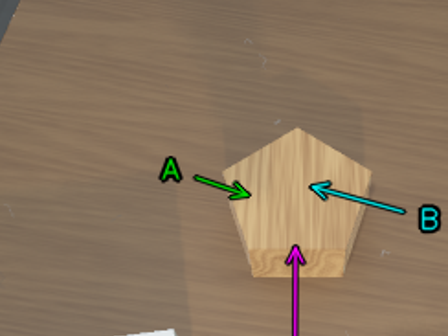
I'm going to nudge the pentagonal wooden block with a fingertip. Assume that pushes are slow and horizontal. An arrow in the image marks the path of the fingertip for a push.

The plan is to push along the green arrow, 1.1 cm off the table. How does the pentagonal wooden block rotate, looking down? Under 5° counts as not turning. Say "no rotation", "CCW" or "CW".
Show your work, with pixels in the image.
The push goes from [196, 177] to [247, 195].
In the image, it goes mostly right.
The center of mass is at [297, 208].
The push's line passes through the center of mass.
Pushing right, through the center of mass, slides it with almost no turn.
Answer: no rotation
